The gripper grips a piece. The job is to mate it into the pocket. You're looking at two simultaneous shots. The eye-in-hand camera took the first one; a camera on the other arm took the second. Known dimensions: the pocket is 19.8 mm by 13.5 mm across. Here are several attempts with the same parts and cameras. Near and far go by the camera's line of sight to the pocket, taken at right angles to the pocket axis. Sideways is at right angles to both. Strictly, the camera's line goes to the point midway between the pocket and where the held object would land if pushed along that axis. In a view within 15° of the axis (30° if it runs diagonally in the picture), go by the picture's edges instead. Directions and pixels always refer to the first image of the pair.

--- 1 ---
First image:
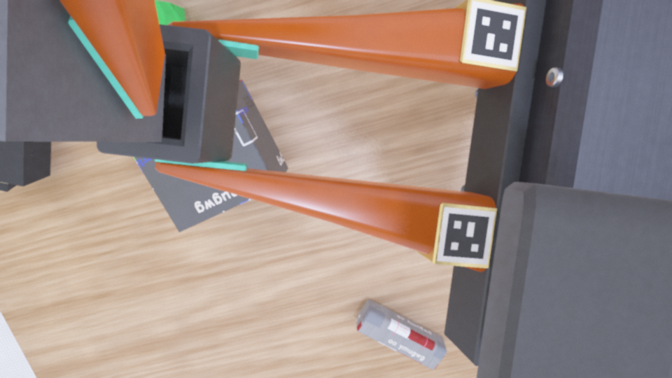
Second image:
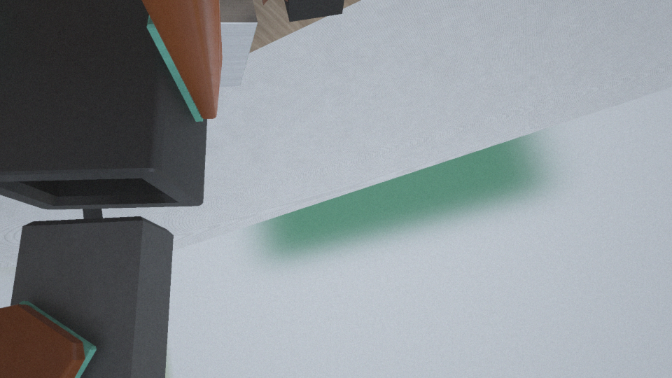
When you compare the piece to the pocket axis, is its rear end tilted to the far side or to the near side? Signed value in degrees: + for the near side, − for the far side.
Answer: 2
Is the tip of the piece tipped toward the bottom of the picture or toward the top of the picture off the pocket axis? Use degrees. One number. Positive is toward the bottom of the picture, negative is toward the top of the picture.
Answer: -1
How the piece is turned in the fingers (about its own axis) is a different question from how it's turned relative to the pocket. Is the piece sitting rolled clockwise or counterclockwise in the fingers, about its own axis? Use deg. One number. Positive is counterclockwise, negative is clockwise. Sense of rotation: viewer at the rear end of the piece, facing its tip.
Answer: -6
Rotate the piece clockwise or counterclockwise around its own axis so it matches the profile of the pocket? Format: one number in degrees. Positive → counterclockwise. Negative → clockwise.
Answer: -2

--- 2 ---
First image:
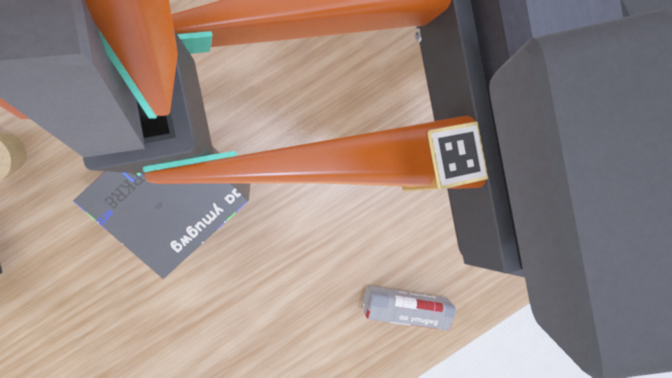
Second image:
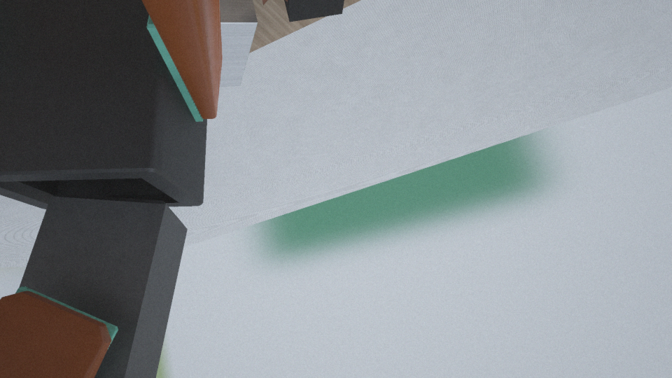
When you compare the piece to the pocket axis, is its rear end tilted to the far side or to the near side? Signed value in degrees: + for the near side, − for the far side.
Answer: 4
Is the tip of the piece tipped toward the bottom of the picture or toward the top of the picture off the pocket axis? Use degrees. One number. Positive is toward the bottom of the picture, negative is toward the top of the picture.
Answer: 10
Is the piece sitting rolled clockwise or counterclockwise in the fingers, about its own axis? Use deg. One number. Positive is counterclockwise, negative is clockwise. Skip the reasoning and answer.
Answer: 10
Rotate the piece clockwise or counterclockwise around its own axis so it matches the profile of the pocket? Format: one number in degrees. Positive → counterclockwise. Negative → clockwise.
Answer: 1
